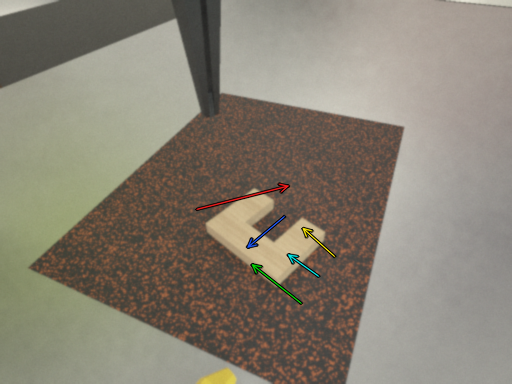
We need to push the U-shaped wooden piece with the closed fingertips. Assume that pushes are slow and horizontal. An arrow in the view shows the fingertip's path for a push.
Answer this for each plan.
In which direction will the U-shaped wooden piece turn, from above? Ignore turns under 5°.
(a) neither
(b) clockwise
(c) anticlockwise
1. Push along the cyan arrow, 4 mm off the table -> a
